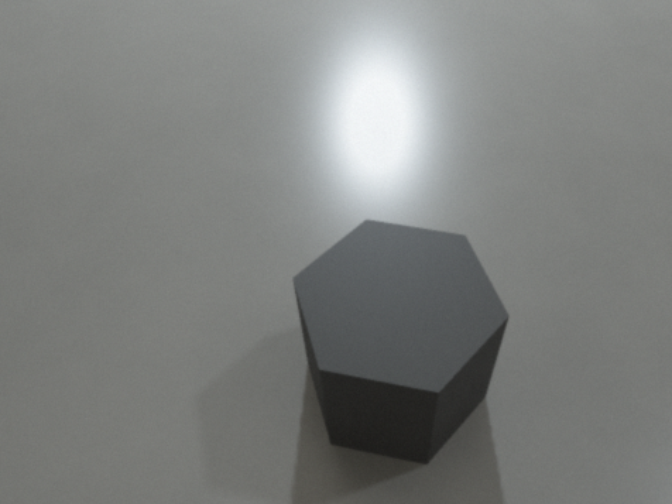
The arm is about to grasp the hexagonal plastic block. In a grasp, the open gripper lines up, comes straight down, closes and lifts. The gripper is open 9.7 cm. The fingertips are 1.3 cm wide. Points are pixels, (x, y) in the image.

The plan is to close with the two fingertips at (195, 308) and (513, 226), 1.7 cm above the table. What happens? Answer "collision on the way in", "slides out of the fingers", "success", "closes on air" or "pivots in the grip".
slides out of the fingers
